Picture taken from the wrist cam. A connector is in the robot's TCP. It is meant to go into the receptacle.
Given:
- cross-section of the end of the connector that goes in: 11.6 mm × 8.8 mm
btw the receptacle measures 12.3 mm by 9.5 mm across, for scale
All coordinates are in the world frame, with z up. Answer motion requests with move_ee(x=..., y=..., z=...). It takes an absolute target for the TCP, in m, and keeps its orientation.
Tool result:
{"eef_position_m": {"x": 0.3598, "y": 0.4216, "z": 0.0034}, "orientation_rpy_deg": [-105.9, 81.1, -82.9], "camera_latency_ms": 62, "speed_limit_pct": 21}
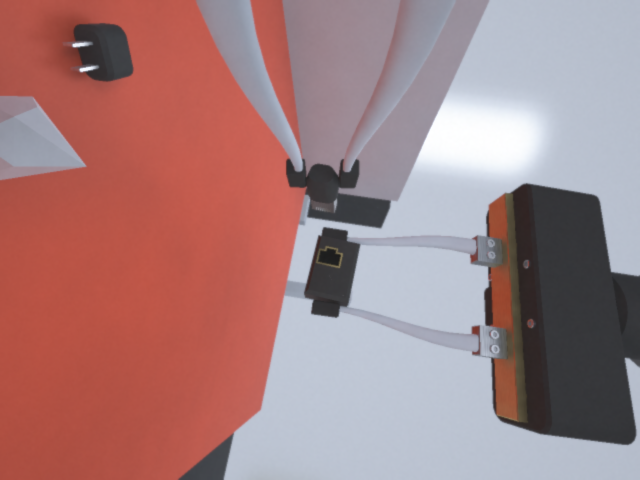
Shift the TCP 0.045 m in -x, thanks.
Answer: move_ee(x=0.3148, y=0.4216, z=0.0034)
